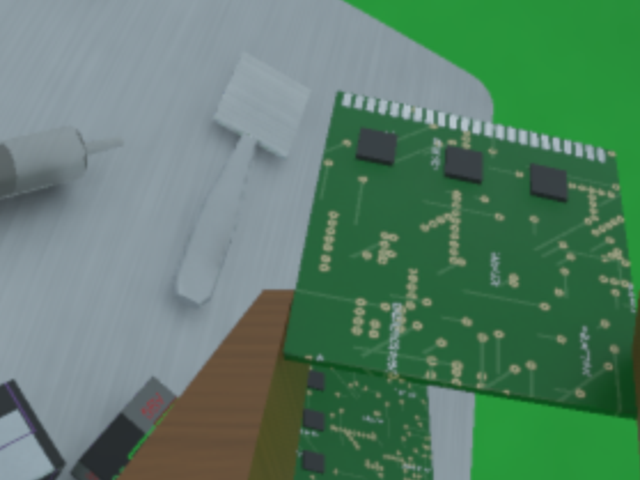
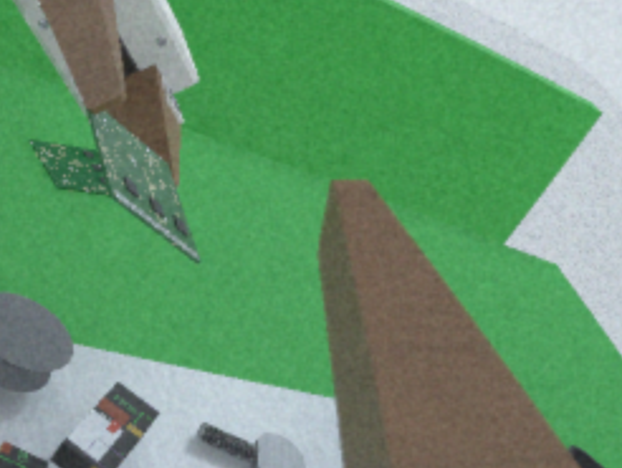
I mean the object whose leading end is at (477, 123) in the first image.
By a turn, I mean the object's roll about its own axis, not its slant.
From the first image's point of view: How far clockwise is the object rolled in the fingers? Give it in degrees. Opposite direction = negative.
16
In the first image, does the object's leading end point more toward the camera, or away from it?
Away
